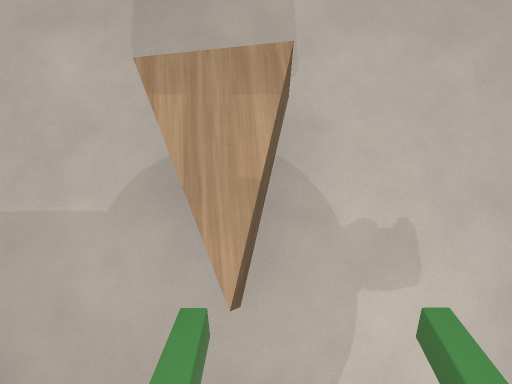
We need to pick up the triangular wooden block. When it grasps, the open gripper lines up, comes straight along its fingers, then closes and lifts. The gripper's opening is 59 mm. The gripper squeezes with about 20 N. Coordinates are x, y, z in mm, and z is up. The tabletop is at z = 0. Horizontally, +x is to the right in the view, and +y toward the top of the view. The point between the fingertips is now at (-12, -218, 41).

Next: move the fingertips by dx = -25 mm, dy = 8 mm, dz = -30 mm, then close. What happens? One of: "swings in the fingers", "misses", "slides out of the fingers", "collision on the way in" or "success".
success

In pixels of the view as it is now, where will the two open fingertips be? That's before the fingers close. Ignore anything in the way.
(157, 294) and (312, 293)

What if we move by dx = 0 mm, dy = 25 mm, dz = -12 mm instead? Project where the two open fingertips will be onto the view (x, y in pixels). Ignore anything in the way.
(217, 240) and (393, 238)

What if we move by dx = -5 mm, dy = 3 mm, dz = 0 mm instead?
(190, 310) and (397, 310)

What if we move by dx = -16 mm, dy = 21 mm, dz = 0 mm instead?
(160, 247) and (354, 246)

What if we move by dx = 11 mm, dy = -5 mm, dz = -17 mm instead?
(249, 333) and (431, 333)
